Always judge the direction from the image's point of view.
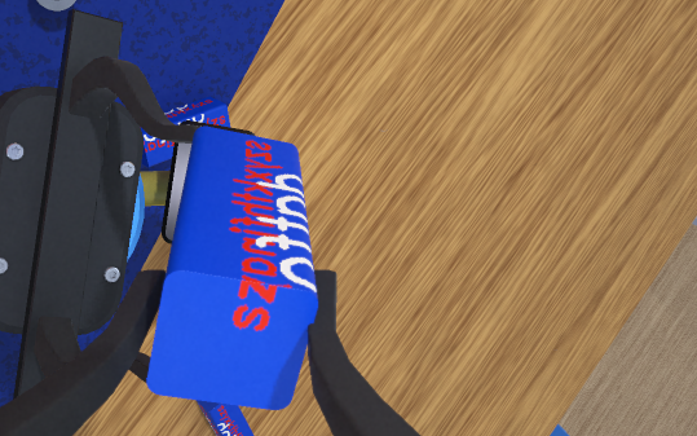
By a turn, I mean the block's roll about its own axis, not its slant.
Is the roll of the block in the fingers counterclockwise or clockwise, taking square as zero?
clockwise
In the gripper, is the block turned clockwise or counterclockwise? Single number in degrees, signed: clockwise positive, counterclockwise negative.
14
